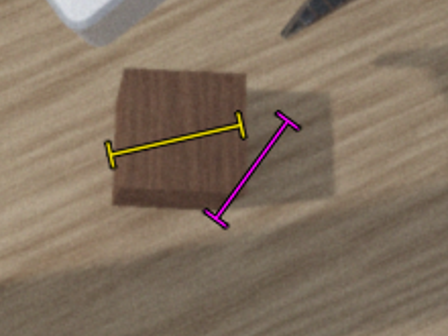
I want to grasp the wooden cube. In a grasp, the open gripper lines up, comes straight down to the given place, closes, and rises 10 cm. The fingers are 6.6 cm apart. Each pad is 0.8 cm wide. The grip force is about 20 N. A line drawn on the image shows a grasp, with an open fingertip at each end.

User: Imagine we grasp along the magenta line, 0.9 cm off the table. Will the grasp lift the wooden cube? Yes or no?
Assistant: No
